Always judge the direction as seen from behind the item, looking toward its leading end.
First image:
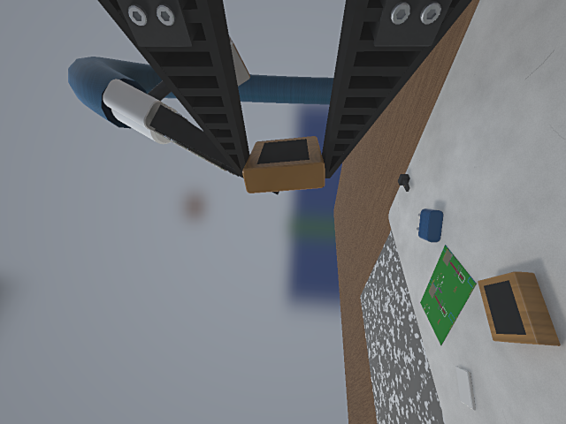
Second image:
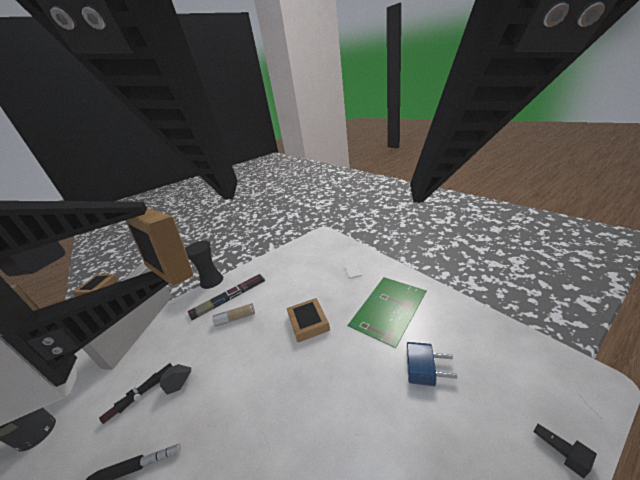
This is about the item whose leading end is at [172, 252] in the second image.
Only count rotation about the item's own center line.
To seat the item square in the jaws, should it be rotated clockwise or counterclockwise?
Clockwise
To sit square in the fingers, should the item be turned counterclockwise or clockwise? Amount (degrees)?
6° clockwise
